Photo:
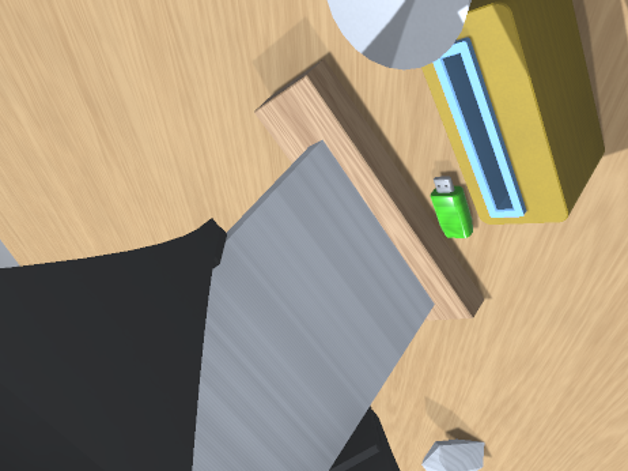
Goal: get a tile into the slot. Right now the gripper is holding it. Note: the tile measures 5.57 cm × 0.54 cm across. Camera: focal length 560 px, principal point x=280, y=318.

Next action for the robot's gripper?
Turn the tile 10 deg clockwise, as seen from its tail end. Shift the tile 8.3 mm right and 6.8 mm away from the camera. Then guide it straight in.

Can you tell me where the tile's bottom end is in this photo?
x=375, y=229

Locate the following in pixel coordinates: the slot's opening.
x=479, y=139

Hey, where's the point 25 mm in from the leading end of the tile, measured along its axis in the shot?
x=326, y=292

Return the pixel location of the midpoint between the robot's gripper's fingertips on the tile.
x=280, y=338

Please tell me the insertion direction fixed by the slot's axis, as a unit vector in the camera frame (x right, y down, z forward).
[0.57, -0.71, 0.41]

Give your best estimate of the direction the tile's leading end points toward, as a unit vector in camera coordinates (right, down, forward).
[0.56, -0.70, 0.44]

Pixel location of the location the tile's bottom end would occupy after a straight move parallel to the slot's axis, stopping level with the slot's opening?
x=469, y=109

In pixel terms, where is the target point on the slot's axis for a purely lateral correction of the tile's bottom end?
x=391, y=259
